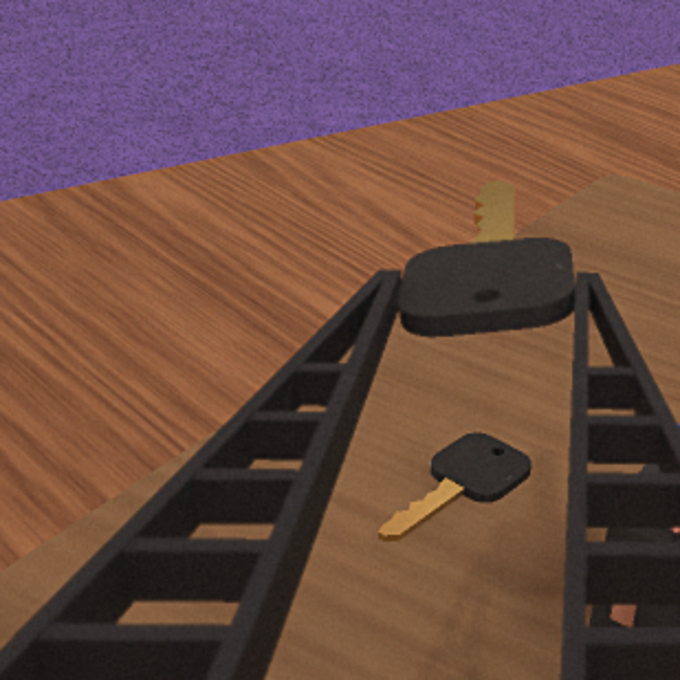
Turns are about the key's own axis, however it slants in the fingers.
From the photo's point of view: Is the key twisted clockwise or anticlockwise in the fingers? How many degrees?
5 degrees anticlockwise
